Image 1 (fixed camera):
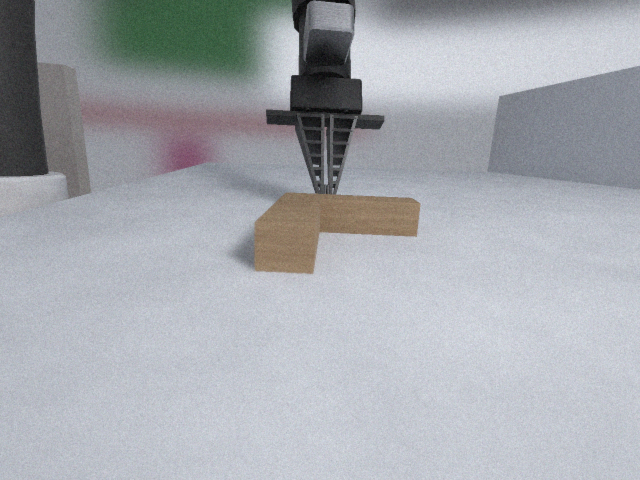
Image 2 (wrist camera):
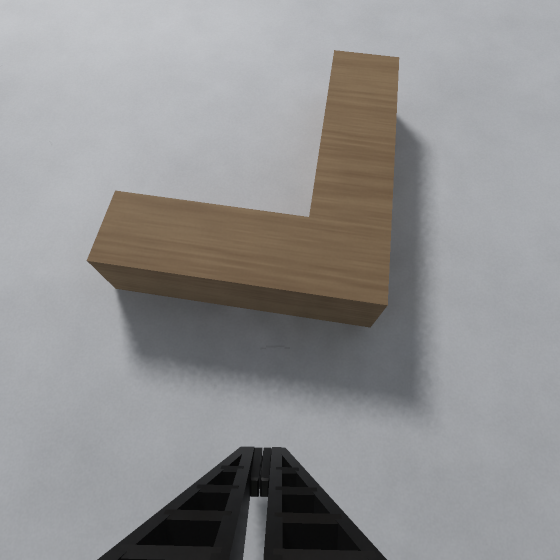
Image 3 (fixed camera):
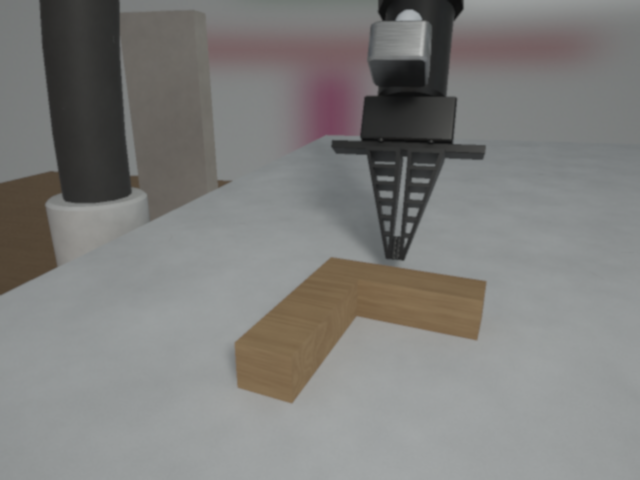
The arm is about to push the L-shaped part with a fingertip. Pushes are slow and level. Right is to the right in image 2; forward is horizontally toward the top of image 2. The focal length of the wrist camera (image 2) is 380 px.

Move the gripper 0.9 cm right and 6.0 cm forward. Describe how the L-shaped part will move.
It slides along with almost no turn.
